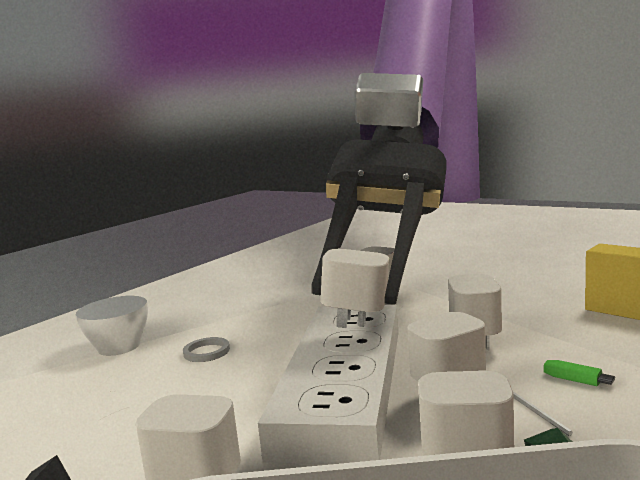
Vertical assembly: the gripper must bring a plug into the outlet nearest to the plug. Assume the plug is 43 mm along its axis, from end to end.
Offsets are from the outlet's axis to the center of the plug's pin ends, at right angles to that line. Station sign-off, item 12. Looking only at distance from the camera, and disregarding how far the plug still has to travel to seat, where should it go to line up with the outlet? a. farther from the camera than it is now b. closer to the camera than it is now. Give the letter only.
b
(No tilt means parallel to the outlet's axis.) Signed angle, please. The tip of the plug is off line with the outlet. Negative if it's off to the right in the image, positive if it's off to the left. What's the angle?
8.0°
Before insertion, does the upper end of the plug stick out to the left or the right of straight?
right
